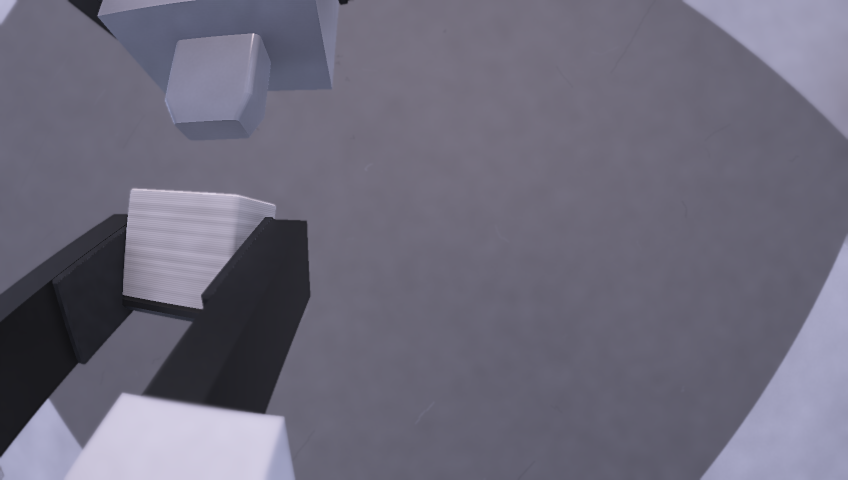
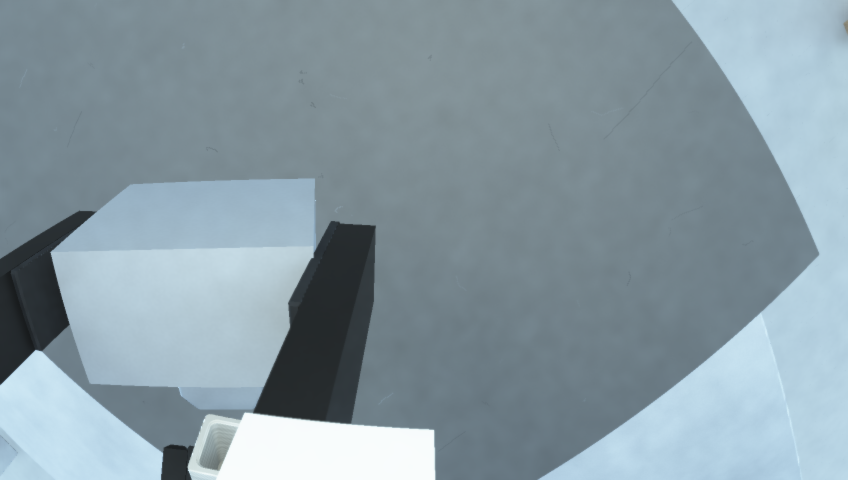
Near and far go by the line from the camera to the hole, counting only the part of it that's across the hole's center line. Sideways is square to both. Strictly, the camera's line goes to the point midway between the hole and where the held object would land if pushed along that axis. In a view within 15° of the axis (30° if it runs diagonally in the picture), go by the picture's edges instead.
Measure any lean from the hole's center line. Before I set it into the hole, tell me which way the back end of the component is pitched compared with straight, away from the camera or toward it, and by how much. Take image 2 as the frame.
Away from the camera by 9°
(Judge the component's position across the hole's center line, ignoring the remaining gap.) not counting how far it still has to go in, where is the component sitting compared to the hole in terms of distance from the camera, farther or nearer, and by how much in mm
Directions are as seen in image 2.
farther, 7.1 mm
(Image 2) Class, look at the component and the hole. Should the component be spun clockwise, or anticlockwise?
clockwise
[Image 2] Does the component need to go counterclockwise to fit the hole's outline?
No
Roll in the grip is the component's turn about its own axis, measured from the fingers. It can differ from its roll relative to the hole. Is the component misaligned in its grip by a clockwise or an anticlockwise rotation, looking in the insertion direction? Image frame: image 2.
Anticlockwise
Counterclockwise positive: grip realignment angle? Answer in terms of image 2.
-12°
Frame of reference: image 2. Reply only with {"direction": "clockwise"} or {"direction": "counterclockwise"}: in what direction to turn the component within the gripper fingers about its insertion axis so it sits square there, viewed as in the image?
{"direction": "clockwise"}
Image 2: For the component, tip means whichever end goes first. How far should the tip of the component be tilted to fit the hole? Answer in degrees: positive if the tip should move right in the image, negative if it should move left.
-3°
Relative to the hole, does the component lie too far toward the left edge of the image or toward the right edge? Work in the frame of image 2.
It lies too far toward the left edge.
